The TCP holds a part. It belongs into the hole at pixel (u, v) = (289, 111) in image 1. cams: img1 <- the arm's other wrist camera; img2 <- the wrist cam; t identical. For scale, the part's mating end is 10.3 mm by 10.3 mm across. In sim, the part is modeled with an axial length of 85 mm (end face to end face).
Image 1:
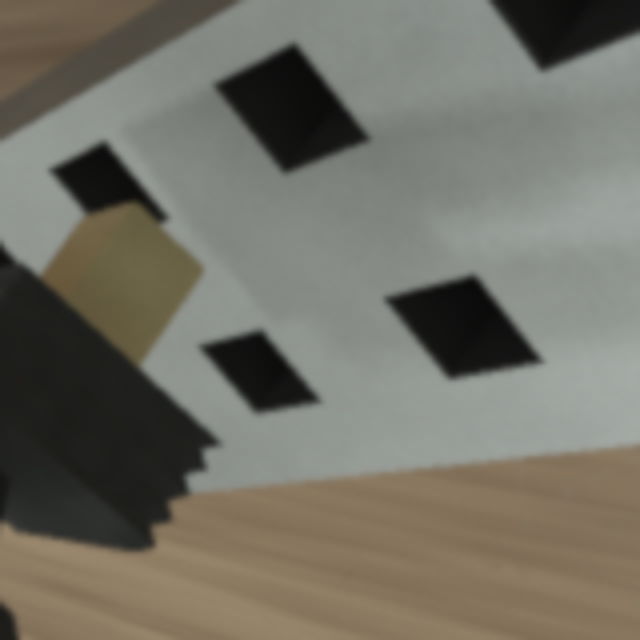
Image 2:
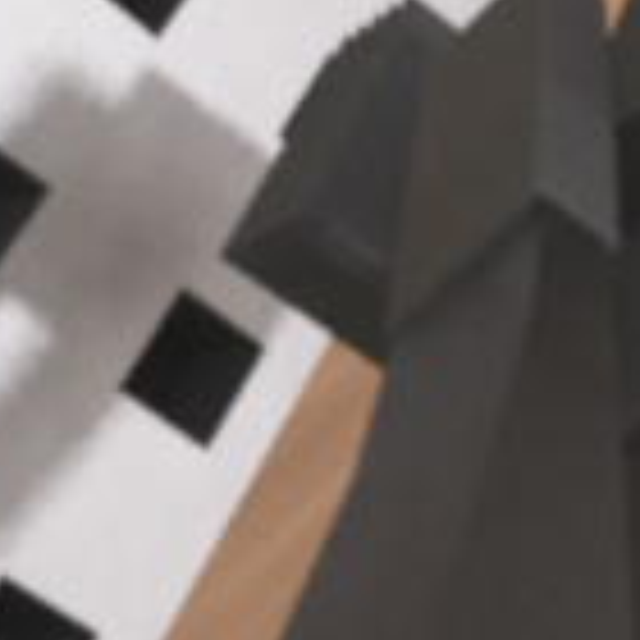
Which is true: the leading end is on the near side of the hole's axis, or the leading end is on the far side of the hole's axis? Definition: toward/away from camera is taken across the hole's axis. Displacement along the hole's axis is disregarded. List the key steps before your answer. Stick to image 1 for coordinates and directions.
Image 1: leading end at [144, 240], hole at [289, 111]
Image 2: leading end at [315, 258], hole at [194, 368]
Let g be the gap along the axis, d the offset away from image 1's camera, and s the offset to the right in image 1
s ≈ -2.9 mm
In image 1 it looks 18.4 mm out along the axis: 0.74 g + 0.67 d + 0.01 s = 18.4
In image 2 it looks -10.6 mm across the axis (down is positive): -0.98 d - 0.21 s = -10.6
Solving: g = 14.5 mm, d = 11.4 mm
=> Far side
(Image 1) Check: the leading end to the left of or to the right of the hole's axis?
Left
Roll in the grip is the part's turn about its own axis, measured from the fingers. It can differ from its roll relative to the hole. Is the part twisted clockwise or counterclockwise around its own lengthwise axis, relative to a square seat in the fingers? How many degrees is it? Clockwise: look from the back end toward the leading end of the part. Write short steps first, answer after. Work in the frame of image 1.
Across its leading end, its midline runs from [110, 209] to [177, 272]
Square in the fingers, that would run from [110, 209] to [177, 272]
So it's rolled about 0°
=> 0 degrees
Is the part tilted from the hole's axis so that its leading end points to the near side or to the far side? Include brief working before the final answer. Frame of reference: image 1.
Leading end at [144, 240]
20 mm back along its center line: [35, 395]
If it were straight, that would be at [31, 374]
The difference has a component of 17.1 px to the far side
At about 4.79 px/mm, that's 17.1 / 4.79 = 3.6 mm
Its back end leans asin(3.6 / 20) = 10° that way, so its leading end points to the near side
=> Near side
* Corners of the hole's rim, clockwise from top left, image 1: [217, 86], [294, 46], [366, 138], [284, 170]
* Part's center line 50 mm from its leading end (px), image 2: [613, 106]
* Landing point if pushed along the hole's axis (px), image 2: [247, 264]
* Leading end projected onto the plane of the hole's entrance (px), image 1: [217, 153]
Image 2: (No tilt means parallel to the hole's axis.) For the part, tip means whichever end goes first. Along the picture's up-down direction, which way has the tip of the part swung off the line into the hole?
Downward
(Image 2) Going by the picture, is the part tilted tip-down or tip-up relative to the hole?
tip-down
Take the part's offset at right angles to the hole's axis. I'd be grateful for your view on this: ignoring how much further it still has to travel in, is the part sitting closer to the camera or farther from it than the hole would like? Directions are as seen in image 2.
farther
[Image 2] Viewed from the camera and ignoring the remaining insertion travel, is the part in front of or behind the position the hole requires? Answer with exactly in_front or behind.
behind
